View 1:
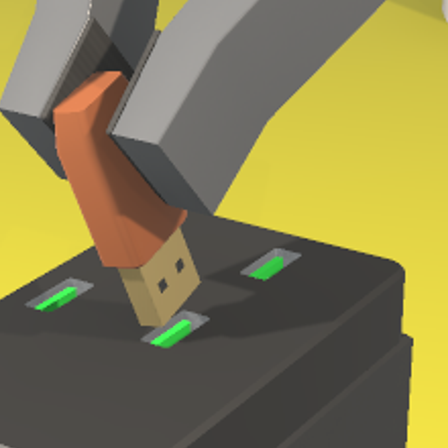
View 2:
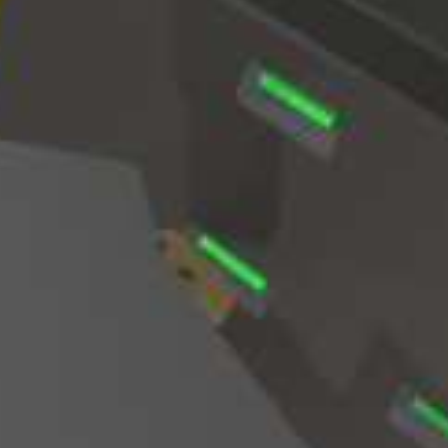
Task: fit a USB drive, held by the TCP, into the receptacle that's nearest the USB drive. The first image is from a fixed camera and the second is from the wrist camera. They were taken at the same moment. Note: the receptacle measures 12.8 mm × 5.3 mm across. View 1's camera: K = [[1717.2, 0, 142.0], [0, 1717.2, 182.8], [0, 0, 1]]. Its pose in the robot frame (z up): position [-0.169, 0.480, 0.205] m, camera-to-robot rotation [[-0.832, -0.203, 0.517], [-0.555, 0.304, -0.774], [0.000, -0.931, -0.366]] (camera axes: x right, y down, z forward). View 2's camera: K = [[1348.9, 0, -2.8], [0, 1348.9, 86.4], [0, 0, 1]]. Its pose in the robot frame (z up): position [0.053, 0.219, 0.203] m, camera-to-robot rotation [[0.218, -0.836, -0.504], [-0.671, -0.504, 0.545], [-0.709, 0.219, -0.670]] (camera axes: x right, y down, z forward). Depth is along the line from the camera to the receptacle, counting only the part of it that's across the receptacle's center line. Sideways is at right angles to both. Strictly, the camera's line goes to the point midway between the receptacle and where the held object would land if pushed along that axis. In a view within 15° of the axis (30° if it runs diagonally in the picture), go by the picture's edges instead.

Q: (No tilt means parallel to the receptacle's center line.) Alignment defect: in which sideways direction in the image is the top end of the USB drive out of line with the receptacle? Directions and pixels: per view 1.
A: Left
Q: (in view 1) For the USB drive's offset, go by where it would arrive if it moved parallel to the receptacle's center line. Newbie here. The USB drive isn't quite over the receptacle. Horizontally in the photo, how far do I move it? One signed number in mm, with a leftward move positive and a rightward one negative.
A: -0.7 mm
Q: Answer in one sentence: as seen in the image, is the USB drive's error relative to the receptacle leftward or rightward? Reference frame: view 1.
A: Its error is leftward.
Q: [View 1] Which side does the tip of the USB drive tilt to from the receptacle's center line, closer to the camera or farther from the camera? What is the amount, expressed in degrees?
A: farther, 7 degrees
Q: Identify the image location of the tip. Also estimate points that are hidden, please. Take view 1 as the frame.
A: (171, 304)
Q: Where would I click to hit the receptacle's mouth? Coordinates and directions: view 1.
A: (175, 328)
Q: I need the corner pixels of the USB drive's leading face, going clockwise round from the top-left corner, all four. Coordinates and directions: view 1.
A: (178, 281), (201, 282), (163, 328), (140, 326)
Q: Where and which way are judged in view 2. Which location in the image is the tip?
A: (200, 276)
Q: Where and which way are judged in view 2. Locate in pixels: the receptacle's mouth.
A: (224, 271)
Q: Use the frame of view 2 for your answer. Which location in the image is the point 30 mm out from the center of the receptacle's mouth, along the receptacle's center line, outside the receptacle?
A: (46, 363)
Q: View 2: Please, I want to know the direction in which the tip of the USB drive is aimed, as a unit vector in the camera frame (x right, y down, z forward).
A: [0.80, 0.11, 0.59]
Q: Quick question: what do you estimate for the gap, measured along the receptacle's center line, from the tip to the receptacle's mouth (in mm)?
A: 4.3 mm
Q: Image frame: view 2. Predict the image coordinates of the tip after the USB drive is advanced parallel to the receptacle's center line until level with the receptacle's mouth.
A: (222, 265)
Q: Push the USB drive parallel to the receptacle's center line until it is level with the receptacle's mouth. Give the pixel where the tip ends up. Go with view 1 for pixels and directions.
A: (171, 329)
